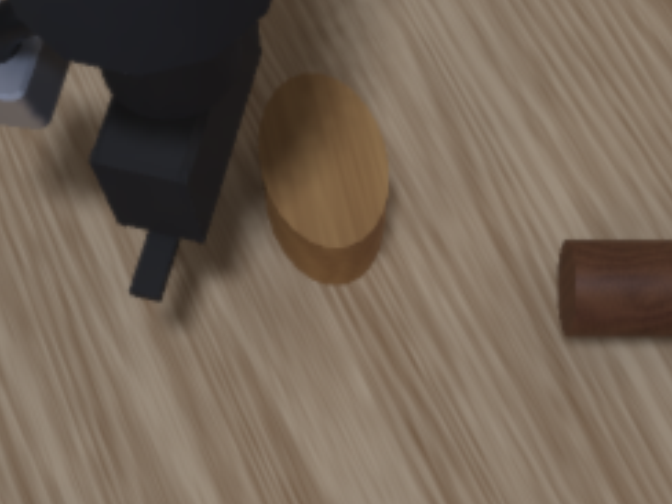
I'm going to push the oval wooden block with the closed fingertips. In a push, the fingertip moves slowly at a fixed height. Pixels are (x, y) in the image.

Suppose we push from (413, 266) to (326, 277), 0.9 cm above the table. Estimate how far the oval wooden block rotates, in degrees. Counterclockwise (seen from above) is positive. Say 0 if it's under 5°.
-26

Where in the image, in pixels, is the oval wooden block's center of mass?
(323, 180)

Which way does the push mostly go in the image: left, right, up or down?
left
